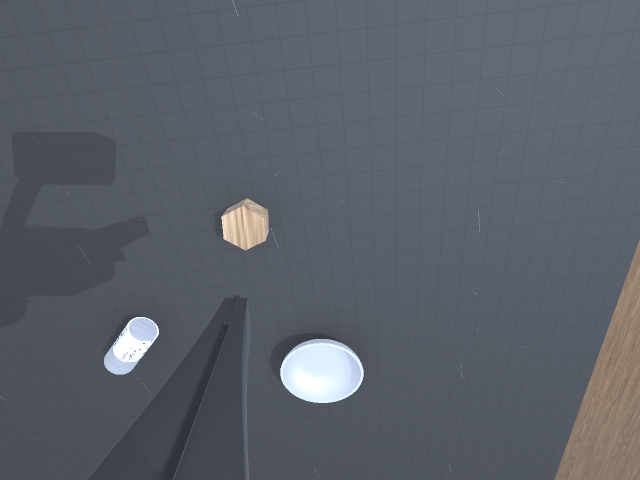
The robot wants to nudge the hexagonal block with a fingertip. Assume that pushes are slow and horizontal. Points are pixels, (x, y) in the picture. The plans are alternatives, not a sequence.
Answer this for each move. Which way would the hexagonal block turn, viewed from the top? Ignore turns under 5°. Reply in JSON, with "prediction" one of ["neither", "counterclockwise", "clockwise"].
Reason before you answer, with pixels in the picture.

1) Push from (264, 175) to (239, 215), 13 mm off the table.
Center of mass: (246, 224)
Looking along the push, its line passes 10 mm right of the center of mass.
Pushing on the right turns it counterclockwise.
Answer: {"prediction": "counterclockwise"}

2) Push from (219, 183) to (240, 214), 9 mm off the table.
Center of mass: (246, 224)
The line of the push goes through the center of mass.
That leaves almost no lever to turn it.
Answer: {"prediction": "neither"}

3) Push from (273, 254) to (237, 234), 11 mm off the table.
Center of mass: (246, 224)
Looking along the push, its line passes 13 mm left of the center of mass.
Pushing on the left turns it clockwise.
Answer: {"prediction": "clockwise"}

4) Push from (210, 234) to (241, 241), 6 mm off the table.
Center of mass: (246, 224)
Looking along the push, its line passes 21 mm right of the center of mass.
Pushing on the right turns it counterclockwise.
Answer: {"prediction": "counterclockwise"}

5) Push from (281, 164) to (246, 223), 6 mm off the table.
Center of mass: (246, 224)
The line of the push goes through the center of mass.
That leaves almost no lever to turn it.
Answer: {"prediction": "neither"}

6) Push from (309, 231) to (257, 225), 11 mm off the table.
Center of mass: (246, 224)
The line of the push goes through the center of mass.
That leaves almost no lever to turn it.
Answer: {"prediction": "neither"}
